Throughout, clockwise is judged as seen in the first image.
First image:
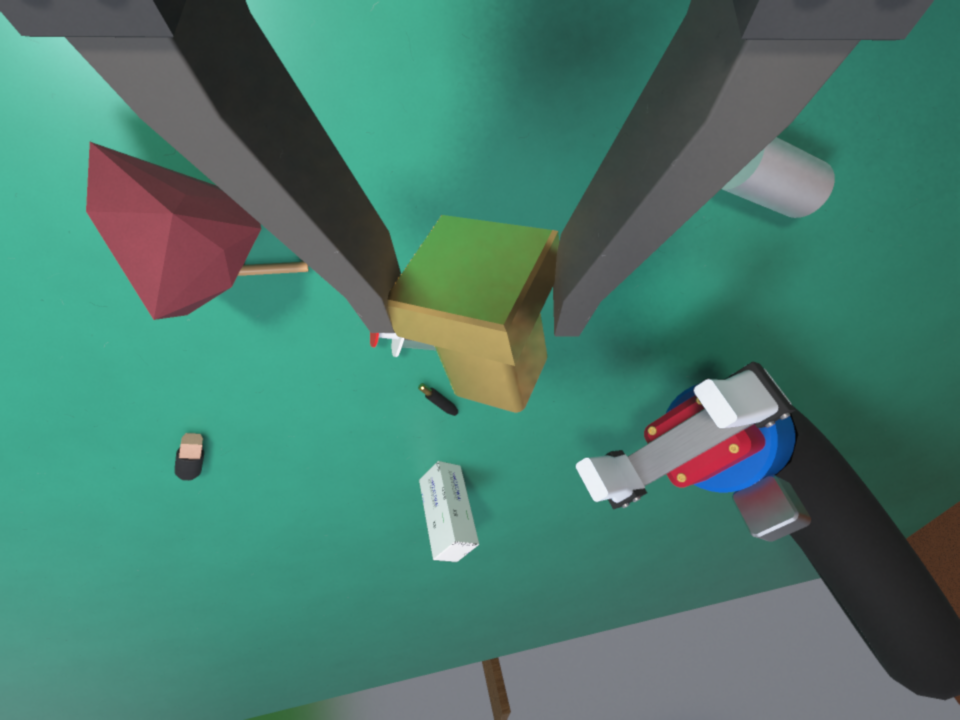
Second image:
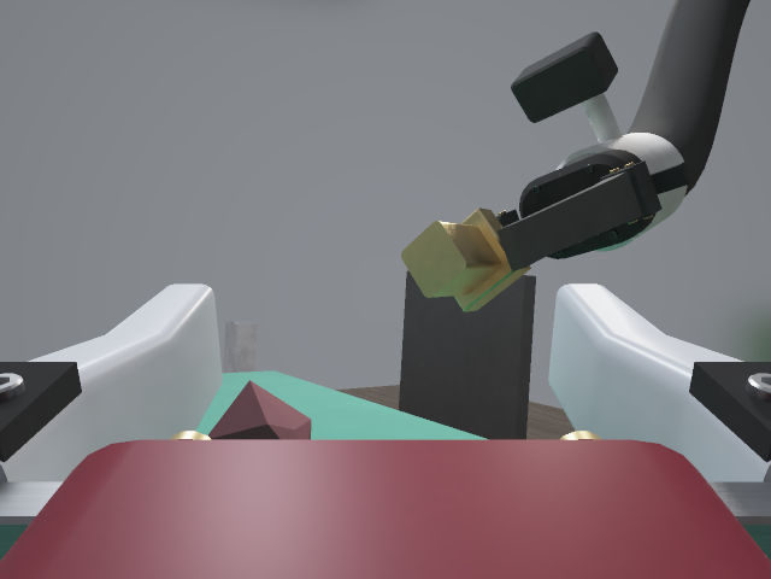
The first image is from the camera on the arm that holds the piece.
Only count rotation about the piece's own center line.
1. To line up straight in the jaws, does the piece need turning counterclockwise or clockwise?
Counterclockwise
